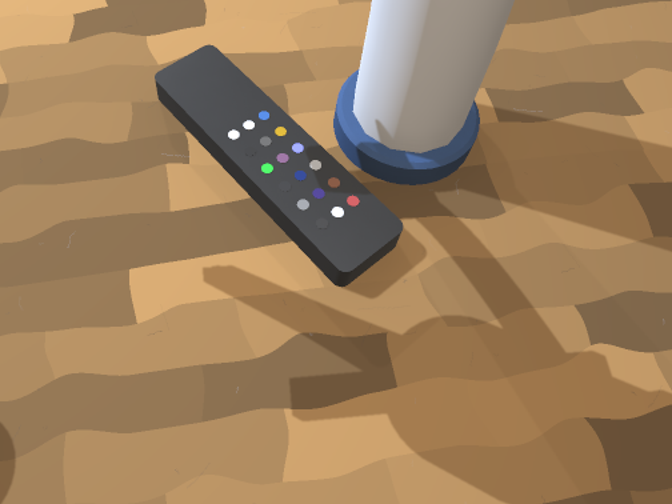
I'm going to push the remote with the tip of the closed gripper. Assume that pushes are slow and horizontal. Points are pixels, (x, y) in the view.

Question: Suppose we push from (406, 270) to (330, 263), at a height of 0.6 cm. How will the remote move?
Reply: It slides, and turns clockwise by about 10° (seen from above).

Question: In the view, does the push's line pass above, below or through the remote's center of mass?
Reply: Below it

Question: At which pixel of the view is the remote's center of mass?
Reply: (269, 155)

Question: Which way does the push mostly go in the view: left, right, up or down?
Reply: left
